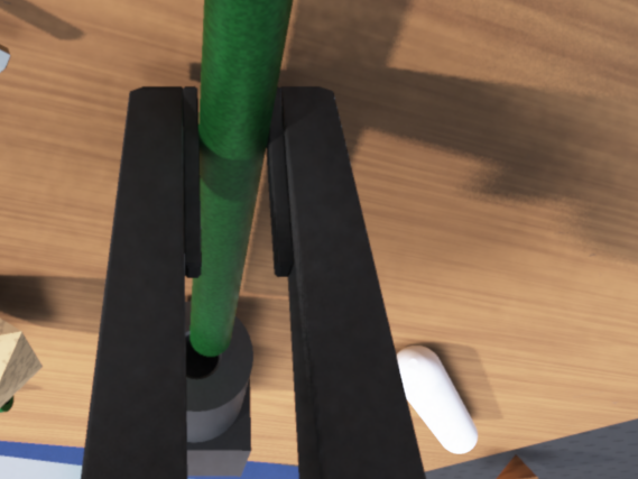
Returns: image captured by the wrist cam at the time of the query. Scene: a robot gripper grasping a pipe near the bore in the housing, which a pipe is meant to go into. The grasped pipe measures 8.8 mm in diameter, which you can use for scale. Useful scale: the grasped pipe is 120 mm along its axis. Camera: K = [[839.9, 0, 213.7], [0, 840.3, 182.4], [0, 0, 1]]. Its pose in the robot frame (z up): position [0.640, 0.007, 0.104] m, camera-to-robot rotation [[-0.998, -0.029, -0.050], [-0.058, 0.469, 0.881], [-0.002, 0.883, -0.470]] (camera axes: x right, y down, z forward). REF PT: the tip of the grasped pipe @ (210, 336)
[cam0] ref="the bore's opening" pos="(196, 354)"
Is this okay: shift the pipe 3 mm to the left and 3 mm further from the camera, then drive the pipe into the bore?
Not yet. That move goes the wrong way. Move the pipe 3 mm to the left and 3 mm nearer to the camera. Then slide it straight in.
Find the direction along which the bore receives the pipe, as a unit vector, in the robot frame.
[-0.02, 1.00, 0.00]
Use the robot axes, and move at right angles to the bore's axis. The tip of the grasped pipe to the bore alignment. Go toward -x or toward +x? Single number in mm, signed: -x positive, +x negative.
-3
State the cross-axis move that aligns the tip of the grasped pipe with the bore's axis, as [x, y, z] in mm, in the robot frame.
[2.8, 0.1, 2.4]
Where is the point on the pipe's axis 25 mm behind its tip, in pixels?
(215, 294)
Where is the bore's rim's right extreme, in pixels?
(219, 356)
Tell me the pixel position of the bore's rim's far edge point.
(198, 332)
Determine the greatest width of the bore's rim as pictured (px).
45
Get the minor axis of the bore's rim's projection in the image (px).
44
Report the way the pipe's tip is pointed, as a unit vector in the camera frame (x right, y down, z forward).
[-0.04, 0.47, 0.88]
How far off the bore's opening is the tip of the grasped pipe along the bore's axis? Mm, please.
5 mm
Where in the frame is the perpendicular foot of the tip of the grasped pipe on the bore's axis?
(197, 346)
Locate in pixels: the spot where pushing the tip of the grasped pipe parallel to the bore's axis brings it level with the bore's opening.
(209, 343)
